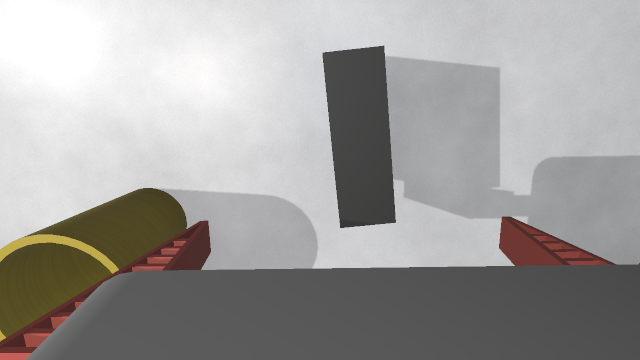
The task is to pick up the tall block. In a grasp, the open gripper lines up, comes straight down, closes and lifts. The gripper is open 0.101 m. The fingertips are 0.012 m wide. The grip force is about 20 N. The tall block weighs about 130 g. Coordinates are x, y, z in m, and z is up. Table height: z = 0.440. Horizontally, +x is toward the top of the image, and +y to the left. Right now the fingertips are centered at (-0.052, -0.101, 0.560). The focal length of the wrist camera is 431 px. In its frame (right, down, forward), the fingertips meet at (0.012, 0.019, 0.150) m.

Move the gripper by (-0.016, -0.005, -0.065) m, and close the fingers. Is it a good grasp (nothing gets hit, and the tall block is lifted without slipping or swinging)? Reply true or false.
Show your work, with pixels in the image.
Open fingertips: (254, 216) and (455, 213)
Their height above the table: 0.055 m
Way in: clear.
Between the pads: nothing. They close 0.005 m to the side of it.
Answer: false
